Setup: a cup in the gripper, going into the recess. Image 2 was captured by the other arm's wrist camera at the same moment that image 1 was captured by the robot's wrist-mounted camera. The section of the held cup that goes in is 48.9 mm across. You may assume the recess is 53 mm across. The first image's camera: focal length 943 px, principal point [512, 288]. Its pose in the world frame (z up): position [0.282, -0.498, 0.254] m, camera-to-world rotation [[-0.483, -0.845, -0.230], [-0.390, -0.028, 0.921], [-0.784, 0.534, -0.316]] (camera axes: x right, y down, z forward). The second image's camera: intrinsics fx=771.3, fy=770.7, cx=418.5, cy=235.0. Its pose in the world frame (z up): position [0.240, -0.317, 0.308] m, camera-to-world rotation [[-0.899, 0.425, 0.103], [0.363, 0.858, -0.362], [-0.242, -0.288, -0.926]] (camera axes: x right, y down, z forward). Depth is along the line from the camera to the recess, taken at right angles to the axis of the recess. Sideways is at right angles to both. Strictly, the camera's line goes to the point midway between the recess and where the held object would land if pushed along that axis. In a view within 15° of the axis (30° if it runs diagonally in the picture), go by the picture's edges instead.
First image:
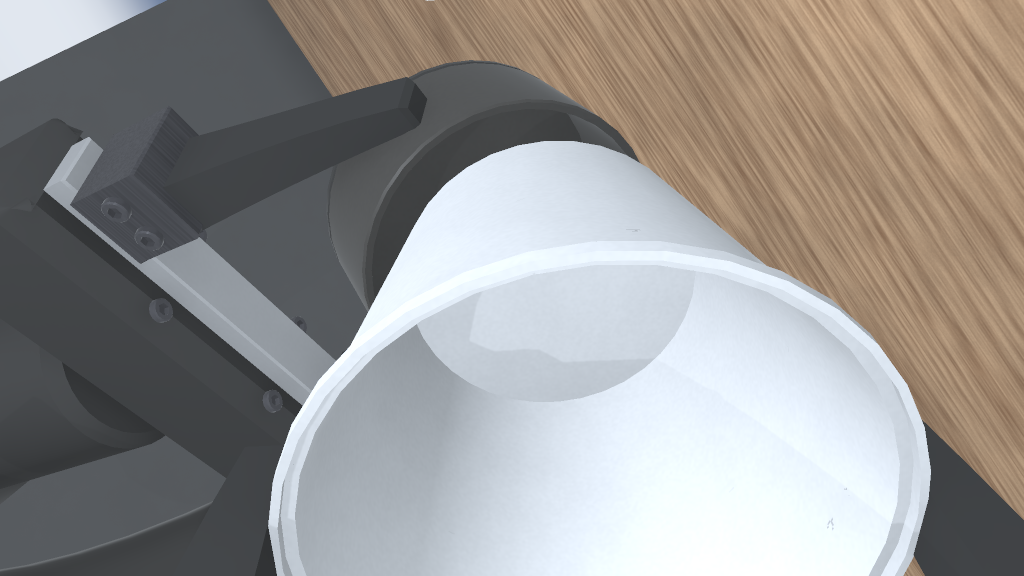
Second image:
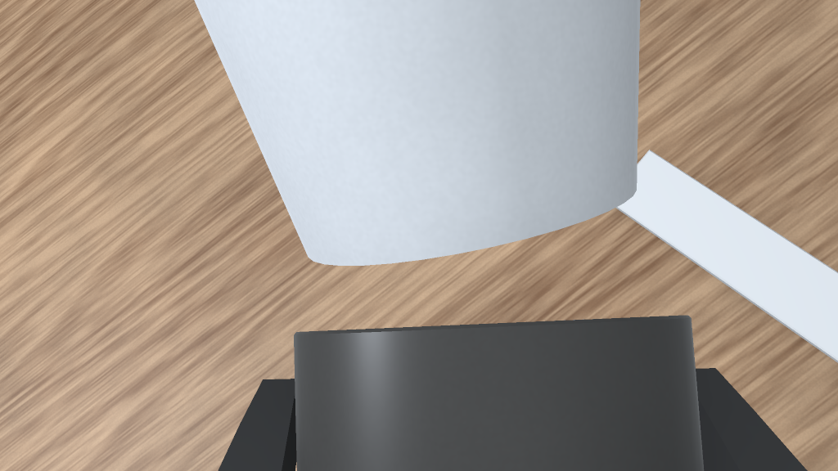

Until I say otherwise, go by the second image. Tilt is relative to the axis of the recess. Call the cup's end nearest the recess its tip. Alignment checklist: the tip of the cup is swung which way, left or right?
right
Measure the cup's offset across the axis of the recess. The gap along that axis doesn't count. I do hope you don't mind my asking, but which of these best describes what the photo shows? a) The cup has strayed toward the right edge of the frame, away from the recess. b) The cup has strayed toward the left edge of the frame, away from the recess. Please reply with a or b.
b
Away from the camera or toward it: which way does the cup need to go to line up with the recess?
toward
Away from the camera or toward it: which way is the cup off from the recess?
away
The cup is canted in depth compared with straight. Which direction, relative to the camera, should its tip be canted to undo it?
Toward the camera
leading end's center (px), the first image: [552, 282]
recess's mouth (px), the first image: [516, 253]
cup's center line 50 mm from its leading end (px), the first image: [591, 486]
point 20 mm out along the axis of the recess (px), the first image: [564, 304]
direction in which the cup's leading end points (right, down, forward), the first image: [-0.06, -0.49, 0.87]
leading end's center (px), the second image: [468, 216]
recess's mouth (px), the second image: [487, 323]
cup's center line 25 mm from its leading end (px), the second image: [434, 48]
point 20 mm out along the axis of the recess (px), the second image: [480, 188]
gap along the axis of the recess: 16 mm
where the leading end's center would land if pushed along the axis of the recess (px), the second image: [474, 324]
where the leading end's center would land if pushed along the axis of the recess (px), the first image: [514, 243]
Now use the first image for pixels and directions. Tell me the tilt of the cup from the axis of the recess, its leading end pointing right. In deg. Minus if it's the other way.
16
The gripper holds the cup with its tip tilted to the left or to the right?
The tip is tilted to the right.
